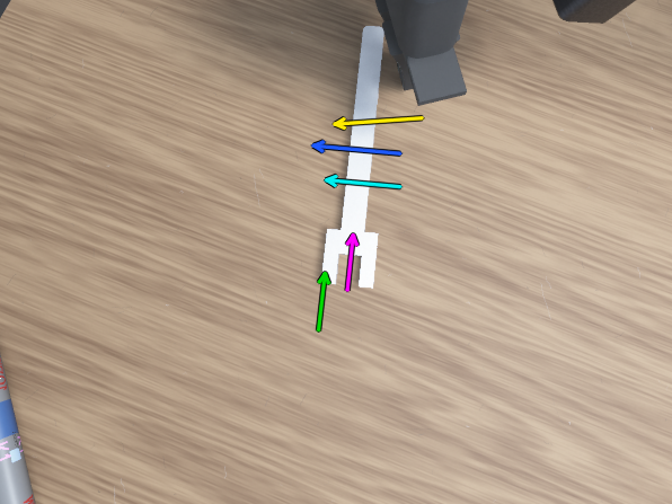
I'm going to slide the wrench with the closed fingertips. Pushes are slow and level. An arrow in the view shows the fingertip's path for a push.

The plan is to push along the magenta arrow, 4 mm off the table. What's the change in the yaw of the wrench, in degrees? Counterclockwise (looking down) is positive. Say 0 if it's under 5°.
0
